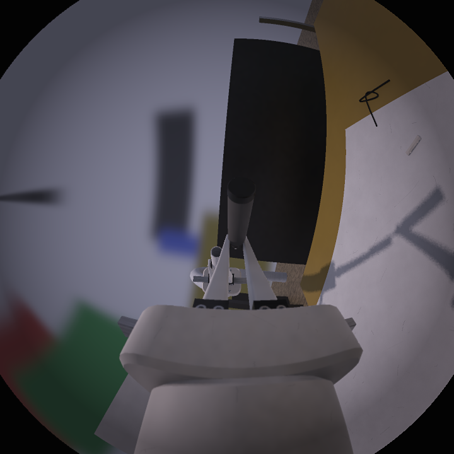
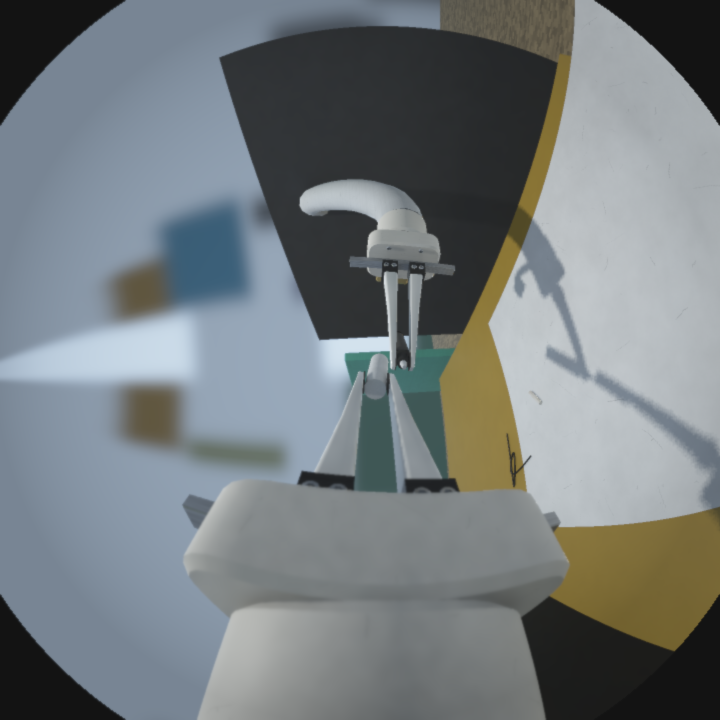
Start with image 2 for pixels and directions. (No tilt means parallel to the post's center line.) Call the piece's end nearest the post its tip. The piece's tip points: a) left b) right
b
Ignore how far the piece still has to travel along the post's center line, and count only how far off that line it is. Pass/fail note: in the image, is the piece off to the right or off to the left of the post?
Off to the left
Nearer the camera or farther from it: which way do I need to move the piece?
Farther from it.
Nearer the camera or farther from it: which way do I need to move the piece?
Farther from it.
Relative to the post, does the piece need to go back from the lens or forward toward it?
Back from the lens, 9.2 mm.
